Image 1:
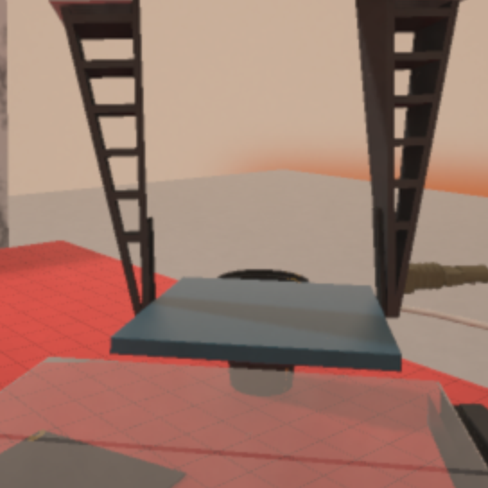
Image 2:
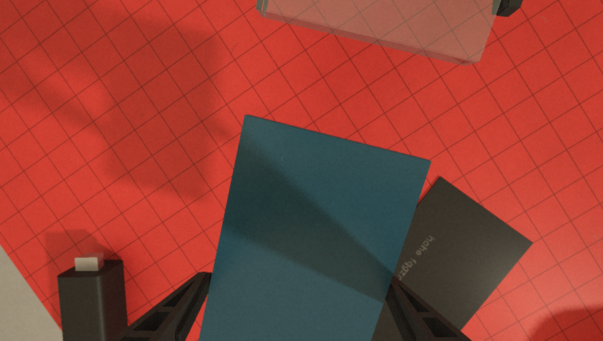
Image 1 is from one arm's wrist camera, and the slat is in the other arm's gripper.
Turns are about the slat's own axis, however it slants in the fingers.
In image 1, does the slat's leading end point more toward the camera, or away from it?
Toward
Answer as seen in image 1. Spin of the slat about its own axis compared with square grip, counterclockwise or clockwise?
Clockwise
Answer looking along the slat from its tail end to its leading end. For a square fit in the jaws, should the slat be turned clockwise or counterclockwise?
Clockwise
